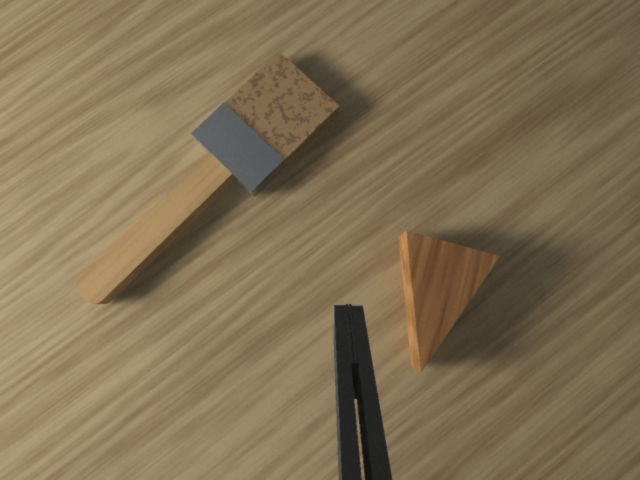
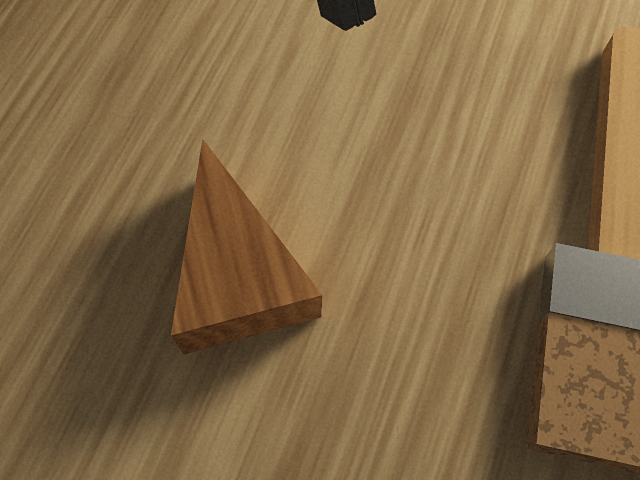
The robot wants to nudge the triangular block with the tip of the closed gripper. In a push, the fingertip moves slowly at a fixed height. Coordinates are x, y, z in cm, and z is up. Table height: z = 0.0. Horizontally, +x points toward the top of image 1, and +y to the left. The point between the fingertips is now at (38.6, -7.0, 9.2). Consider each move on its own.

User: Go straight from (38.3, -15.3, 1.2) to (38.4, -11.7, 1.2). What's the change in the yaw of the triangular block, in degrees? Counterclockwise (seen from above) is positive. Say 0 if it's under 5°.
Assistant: -29

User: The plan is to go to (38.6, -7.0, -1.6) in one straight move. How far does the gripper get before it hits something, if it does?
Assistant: About 9.0 cm

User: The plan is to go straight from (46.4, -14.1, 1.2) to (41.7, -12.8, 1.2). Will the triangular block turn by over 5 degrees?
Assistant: No

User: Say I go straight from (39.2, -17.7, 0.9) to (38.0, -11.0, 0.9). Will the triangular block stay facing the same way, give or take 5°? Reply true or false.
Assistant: false

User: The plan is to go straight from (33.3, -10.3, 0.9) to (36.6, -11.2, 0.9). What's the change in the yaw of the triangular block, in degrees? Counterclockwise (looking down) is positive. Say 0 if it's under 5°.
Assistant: 0

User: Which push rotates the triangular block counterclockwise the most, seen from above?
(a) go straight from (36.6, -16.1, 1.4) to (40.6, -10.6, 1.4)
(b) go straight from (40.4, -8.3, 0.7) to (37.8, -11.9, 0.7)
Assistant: (b)

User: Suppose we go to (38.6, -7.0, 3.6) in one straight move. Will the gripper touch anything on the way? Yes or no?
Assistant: No
